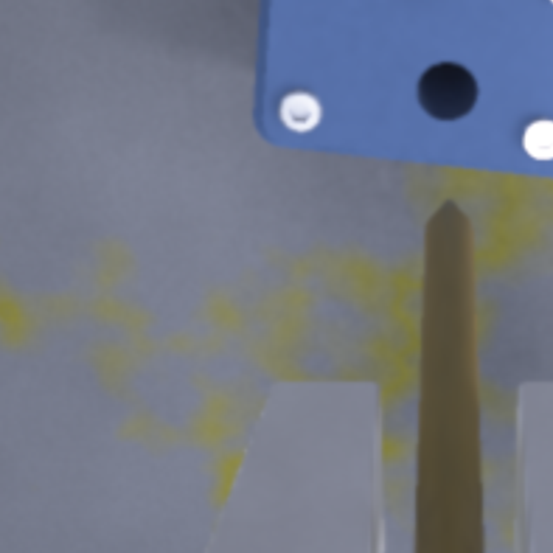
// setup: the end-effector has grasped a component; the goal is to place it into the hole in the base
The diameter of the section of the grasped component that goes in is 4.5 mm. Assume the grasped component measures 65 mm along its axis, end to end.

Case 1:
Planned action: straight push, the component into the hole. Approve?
Yes. It's lined up and straight, so slide it straight in.
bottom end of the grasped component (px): (449, 202)
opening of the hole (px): (447, 91)
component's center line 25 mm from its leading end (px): (449, 324)
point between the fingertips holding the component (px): (449, 467)
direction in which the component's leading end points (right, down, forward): [0.00, -0.49, 0.87]
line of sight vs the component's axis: 23.2 deg
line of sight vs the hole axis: 19.7 deg
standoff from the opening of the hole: 31.4 mm
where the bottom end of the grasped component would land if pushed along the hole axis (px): (449, 89)
